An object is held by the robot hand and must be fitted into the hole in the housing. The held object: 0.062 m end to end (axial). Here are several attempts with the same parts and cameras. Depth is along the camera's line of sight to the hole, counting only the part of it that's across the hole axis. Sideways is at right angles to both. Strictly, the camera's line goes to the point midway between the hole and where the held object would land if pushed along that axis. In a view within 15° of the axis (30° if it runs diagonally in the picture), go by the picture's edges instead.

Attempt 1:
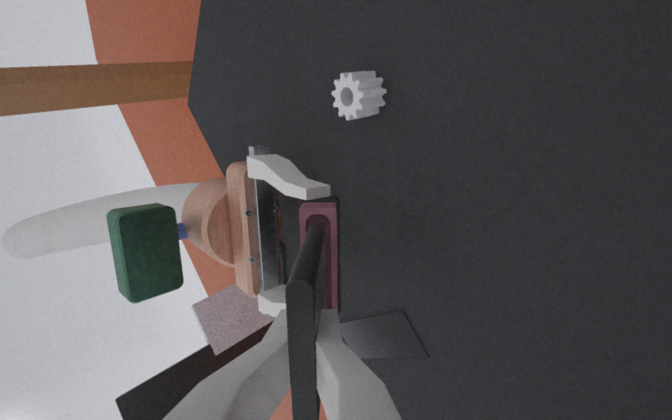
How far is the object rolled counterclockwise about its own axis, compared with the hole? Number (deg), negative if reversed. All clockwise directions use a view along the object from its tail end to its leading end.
0.0

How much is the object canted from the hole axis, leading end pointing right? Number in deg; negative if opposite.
0.4

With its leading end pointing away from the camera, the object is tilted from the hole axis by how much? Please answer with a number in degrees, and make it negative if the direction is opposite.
-0.2
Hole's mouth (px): (319, 270)
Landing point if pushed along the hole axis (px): (319, 271)
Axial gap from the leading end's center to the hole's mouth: 0.51 cm

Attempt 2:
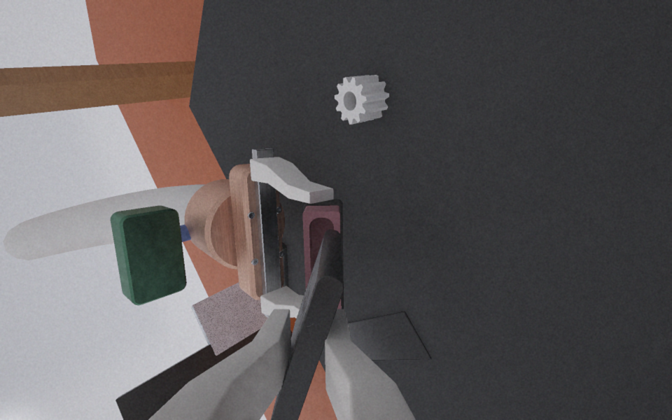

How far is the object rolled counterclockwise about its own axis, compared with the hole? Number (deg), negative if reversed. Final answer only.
-18.9

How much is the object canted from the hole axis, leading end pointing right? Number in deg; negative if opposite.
-0.3

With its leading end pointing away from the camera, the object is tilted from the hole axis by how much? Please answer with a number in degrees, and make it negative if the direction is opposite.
4.3
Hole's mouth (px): (322, 273)
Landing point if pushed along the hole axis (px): (318, 275)
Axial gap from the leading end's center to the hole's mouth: 0.60 cm

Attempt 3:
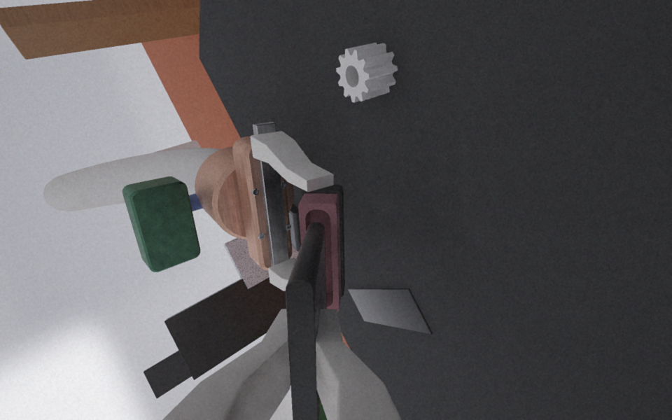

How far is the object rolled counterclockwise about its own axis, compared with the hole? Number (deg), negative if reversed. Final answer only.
0.0

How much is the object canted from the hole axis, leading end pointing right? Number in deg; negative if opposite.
-2.2

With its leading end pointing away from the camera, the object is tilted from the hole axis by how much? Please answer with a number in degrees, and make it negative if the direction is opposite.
11.6
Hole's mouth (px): (320, 262)
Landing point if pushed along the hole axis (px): (320, 266)
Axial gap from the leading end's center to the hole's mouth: 0.79 cm

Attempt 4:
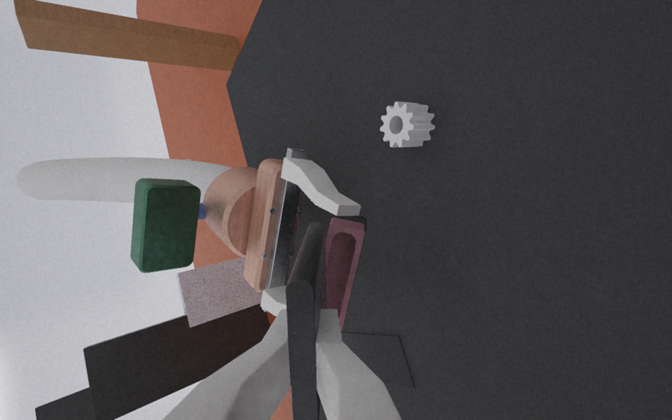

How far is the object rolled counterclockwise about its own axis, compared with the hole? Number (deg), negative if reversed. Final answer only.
12.1

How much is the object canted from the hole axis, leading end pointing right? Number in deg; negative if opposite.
-3.0
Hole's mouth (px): (334, 285)
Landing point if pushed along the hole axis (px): (319, 269)
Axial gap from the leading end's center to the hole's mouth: 0.76 cm

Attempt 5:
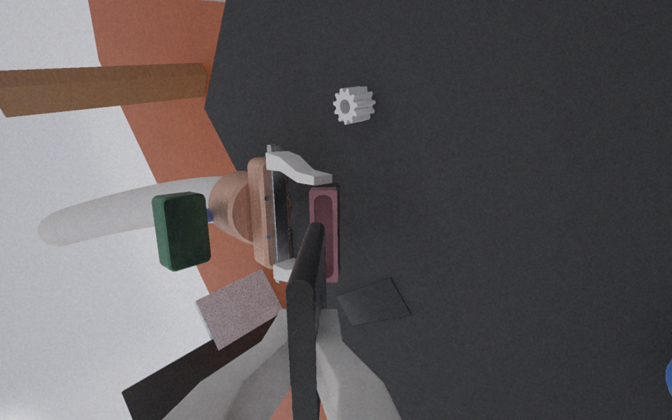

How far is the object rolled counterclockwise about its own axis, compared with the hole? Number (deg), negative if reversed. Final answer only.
0.0

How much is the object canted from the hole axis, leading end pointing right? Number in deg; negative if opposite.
0.0

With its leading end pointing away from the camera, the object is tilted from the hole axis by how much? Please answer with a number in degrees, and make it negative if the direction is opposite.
0.0
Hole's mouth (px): (324, 238)
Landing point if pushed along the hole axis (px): (324, 238)
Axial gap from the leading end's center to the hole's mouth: 5.83 cm

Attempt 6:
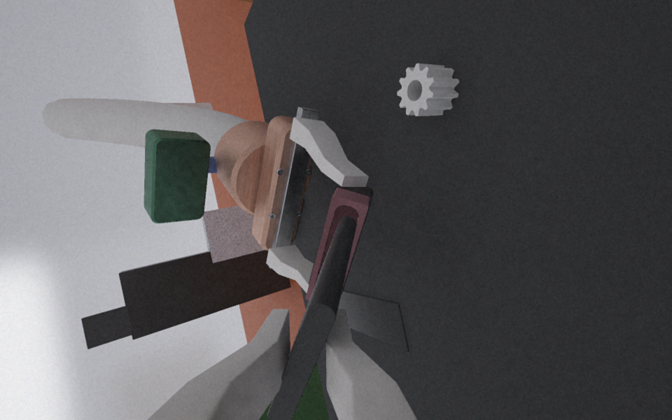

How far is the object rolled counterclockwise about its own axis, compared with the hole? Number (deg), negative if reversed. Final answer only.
-4.6

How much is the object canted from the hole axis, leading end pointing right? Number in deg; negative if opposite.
0.0

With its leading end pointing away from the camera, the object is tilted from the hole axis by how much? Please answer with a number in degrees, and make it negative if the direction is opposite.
-0.3
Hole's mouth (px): (334, 256)
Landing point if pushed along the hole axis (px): (335, 253)
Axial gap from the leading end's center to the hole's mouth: 1.15 cm

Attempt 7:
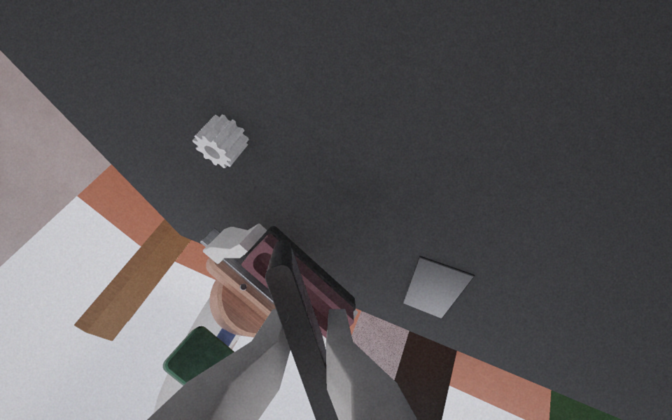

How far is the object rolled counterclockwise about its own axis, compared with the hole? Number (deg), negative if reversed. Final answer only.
-27.8

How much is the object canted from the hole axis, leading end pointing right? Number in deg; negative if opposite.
-6.1

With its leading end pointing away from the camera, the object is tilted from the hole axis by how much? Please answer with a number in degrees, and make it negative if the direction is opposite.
13.9
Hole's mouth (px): (299, 293)
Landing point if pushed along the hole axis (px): (300, 285)
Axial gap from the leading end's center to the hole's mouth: 0.72 cm

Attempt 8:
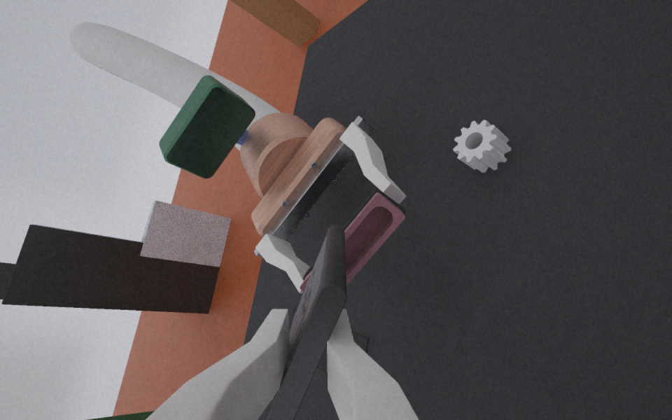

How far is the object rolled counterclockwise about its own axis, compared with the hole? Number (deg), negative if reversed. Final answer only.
17.0

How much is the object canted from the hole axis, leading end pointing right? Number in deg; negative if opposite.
-7.9

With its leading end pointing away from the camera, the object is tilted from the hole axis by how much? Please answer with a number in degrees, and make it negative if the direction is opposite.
-2.8
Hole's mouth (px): (350, 253)
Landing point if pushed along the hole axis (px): (321, 269)
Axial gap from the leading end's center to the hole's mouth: 0.88 cm
